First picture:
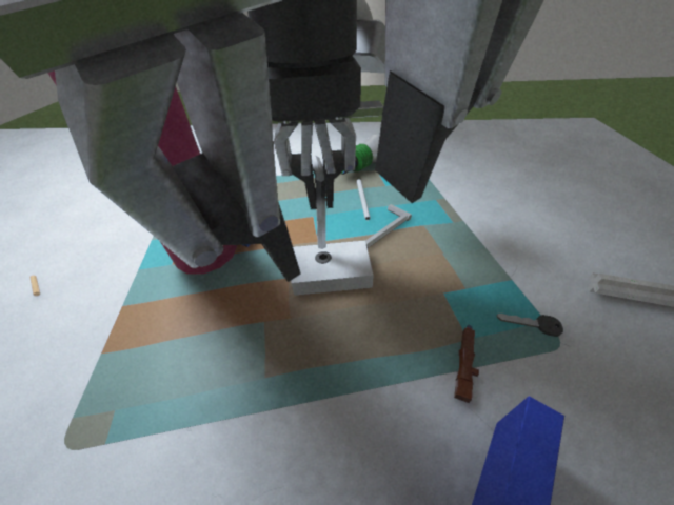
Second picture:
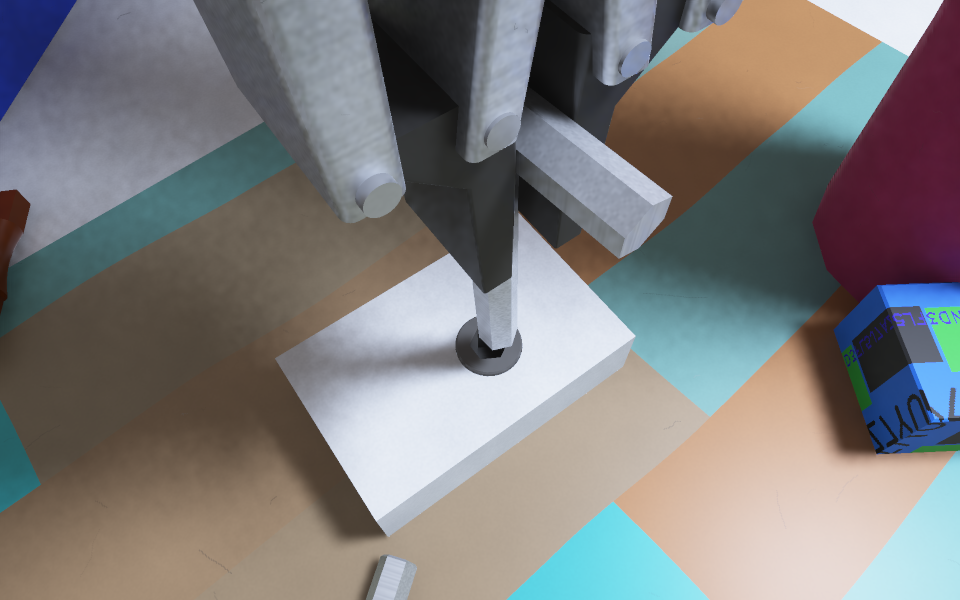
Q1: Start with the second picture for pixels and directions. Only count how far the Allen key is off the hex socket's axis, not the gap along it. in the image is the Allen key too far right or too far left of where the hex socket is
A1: too far right
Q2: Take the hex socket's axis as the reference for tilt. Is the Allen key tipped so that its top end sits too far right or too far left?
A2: left
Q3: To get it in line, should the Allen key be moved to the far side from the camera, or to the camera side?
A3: To the far side from the camera, 3 mm.
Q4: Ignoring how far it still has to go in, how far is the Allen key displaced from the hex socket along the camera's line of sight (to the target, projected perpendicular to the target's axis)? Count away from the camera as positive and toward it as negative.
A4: -3 mm
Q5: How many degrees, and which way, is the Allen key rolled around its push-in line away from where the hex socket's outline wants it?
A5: 7° counterclockwise.
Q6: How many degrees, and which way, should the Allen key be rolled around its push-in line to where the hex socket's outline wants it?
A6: 7° clockwise.
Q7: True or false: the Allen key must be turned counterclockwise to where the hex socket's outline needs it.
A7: False
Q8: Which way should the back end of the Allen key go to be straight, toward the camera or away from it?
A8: Away from the camera, by 4°.
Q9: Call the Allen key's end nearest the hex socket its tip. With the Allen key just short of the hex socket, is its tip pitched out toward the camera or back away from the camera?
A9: Back away from the camera
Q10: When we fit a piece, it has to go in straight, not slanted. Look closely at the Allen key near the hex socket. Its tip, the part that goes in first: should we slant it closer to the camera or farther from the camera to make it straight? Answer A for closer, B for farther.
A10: A
